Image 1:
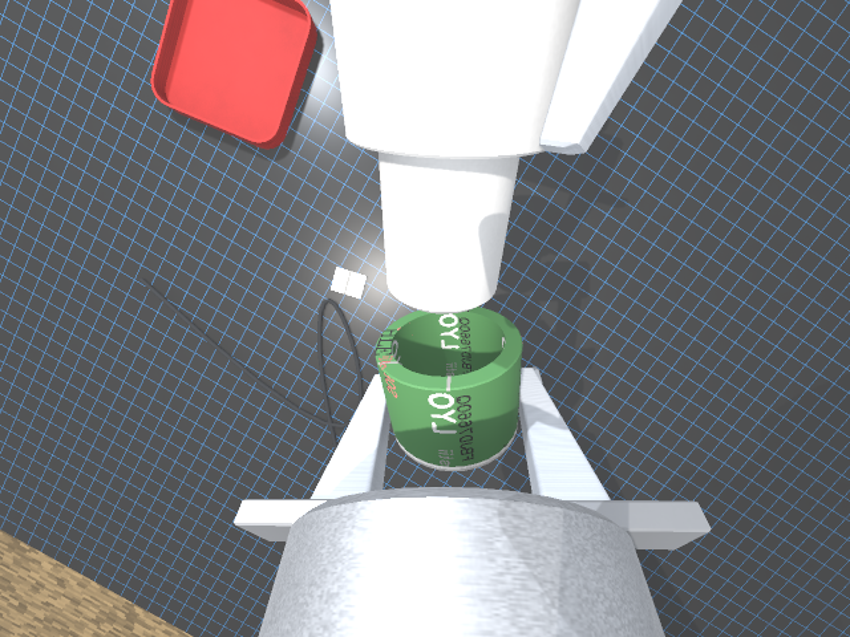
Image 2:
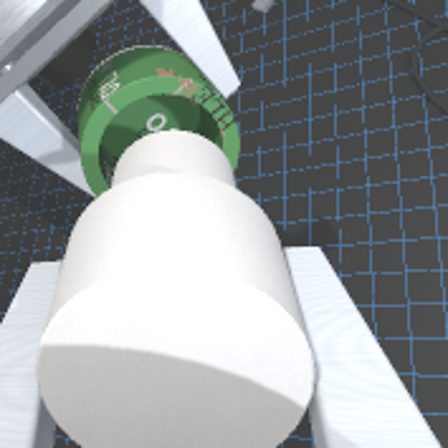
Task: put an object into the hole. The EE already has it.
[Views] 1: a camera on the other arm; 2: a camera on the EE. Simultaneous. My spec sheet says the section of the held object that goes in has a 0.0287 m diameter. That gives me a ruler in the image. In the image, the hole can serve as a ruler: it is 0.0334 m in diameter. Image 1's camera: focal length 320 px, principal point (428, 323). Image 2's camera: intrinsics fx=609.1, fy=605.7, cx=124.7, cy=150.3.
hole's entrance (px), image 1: (447, 338)
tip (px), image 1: (441, 286)
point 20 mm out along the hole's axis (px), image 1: (441, 275)
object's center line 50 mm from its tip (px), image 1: (454, 36)
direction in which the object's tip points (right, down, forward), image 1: [-0.02, 0.79, 0.62]
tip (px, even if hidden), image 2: (173, 181)
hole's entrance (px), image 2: (161, 153)
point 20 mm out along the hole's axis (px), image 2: (174, 188)
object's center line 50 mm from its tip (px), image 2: (172, 320)
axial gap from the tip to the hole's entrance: 16.8 mm
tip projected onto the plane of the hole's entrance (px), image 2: (162, 153)
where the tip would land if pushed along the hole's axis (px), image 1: (446, 338)
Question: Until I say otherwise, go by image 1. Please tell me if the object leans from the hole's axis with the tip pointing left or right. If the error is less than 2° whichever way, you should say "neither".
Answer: left
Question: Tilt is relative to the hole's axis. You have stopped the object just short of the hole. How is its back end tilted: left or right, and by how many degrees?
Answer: Right, 7°
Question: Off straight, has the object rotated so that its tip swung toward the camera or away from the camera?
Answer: Away from the camera
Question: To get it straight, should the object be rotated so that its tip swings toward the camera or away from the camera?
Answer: Toward the camera
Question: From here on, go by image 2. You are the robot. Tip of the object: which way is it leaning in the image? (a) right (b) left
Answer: a
